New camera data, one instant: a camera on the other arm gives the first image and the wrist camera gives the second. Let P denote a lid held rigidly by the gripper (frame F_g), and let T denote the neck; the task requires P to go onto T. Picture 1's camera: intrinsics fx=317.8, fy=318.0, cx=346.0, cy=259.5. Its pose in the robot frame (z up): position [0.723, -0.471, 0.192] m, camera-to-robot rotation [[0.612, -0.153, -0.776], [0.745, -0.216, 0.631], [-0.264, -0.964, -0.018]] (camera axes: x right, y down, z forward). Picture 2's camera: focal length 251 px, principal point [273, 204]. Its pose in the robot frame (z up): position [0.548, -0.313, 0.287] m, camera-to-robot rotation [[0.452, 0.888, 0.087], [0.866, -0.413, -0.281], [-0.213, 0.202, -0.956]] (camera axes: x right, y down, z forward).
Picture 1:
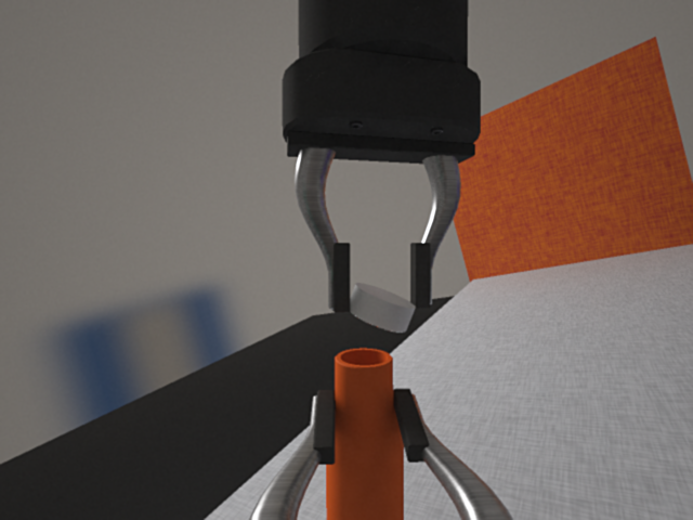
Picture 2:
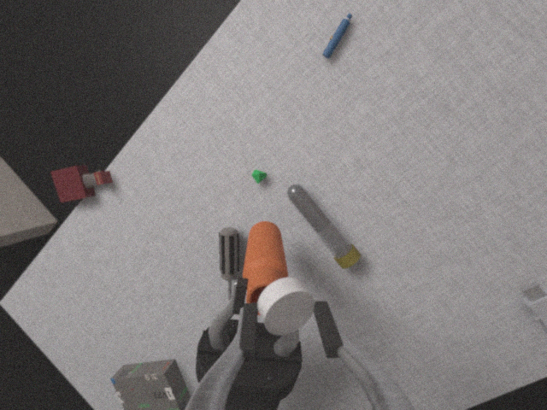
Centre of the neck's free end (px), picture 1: [363, 356]
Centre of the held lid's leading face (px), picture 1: [376, 318]
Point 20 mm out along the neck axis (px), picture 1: [363, 311]
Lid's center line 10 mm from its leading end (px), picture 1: [383, 298]
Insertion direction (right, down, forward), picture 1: [0.01, 1.00, 0.03]
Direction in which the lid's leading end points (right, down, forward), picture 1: [-0.35, 0.93, 0.10]
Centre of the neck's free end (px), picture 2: [265, 300]
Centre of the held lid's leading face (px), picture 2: [281, 298]
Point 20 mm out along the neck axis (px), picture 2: [266, 322]
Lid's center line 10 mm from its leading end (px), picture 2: [289, 311]
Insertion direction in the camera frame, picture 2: [-0.04, -0.27, 0.96]
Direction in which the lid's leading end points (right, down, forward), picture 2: [-0.36, -0.38, 0.85]
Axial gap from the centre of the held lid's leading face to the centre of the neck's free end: 14.2 mm
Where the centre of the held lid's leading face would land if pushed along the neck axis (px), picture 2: [280, 284]
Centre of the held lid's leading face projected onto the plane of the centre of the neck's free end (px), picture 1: [376, 347]
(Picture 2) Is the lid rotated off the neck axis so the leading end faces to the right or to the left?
Left
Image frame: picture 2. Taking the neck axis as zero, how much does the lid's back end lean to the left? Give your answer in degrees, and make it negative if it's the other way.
-18.8
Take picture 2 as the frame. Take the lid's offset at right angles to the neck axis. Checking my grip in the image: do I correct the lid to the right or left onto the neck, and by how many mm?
Left, 9.8 mm
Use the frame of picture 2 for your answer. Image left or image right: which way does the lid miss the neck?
Image right
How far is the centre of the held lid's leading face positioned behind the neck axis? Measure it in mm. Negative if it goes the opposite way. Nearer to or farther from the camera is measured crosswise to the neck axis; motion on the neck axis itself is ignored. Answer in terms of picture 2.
-11.0
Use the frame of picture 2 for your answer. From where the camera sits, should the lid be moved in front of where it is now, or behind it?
behind
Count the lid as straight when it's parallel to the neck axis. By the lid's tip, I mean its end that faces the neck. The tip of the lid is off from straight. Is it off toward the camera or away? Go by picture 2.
toward
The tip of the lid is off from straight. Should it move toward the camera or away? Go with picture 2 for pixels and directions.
away
